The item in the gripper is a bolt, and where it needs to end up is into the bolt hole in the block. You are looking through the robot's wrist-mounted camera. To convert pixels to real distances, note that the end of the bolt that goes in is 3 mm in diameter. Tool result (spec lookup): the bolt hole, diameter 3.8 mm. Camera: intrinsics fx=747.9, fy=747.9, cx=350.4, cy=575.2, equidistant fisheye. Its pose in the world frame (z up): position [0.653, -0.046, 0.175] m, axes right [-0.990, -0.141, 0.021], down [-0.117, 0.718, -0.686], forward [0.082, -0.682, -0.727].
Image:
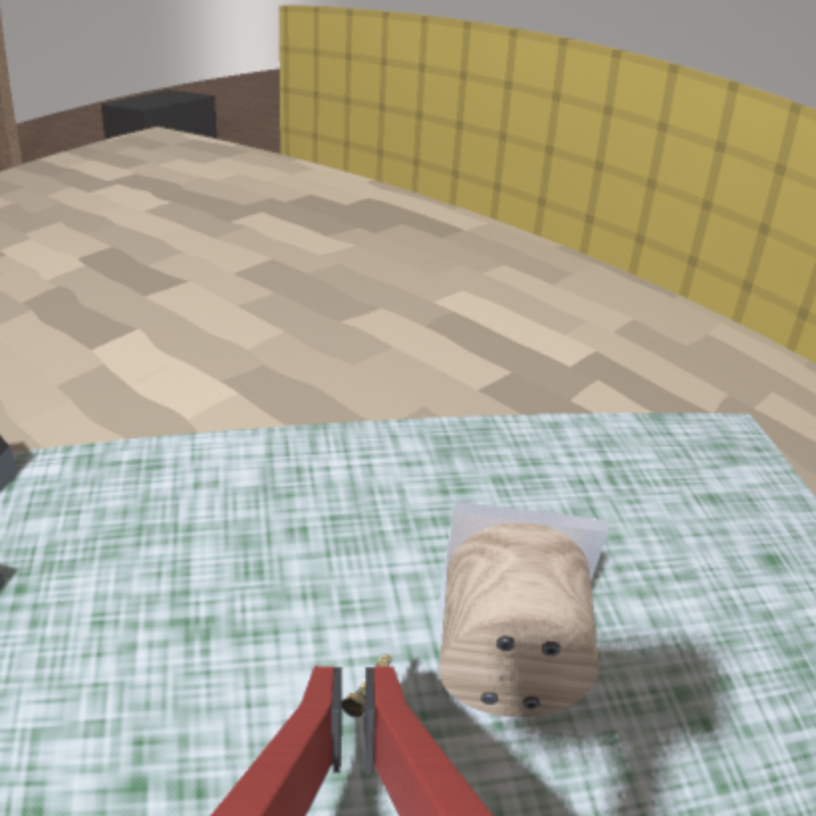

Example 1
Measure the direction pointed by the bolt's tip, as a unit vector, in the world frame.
[-0.27, -0.92, -0.30]

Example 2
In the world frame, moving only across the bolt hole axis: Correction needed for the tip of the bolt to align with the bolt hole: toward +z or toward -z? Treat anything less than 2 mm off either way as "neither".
-z

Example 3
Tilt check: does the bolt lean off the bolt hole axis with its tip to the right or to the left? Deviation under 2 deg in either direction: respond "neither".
Right

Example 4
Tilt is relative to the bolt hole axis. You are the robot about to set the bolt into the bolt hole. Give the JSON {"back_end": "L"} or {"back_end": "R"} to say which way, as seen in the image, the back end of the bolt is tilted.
{"back_end": "L"}

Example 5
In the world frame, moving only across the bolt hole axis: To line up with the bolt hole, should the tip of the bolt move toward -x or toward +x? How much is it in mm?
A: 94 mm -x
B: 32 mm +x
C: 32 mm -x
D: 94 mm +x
C

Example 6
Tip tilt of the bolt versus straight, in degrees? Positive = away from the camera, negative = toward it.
+19°

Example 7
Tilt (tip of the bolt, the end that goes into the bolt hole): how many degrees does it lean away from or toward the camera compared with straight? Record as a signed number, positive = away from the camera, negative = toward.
19°

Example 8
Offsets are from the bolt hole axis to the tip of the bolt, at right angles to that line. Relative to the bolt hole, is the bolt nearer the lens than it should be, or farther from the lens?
Nearer

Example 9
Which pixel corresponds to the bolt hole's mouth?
(506, 678)

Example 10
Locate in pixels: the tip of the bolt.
(386, 658)

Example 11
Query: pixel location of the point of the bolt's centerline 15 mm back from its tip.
(364, 690)

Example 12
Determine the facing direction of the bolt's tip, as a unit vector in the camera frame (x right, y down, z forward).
[0.39, -0.42, 0.82]

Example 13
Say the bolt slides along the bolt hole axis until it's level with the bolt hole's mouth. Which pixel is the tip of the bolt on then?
(388, 647)
